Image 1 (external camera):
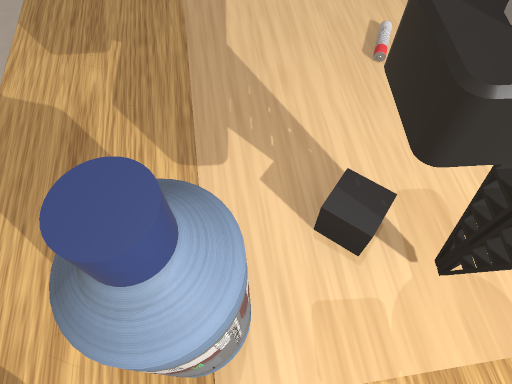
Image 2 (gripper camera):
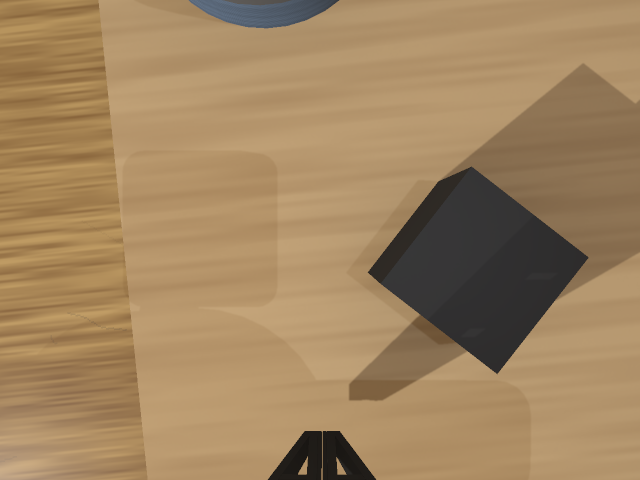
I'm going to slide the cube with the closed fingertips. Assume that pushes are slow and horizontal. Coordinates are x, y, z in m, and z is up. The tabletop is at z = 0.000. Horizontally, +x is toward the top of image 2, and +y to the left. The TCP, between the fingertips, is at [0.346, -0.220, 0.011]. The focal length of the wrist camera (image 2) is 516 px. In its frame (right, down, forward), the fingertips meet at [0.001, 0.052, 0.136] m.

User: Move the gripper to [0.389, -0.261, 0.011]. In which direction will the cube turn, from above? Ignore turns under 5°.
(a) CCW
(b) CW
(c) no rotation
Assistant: a
